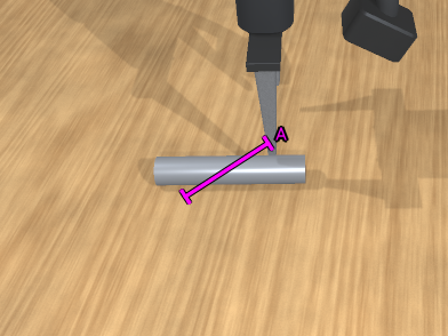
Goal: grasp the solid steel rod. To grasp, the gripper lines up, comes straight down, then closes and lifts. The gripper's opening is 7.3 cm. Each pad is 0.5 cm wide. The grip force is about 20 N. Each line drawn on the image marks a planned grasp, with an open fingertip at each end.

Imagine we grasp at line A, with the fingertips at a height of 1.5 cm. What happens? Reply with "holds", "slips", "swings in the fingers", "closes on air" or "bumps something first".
slips
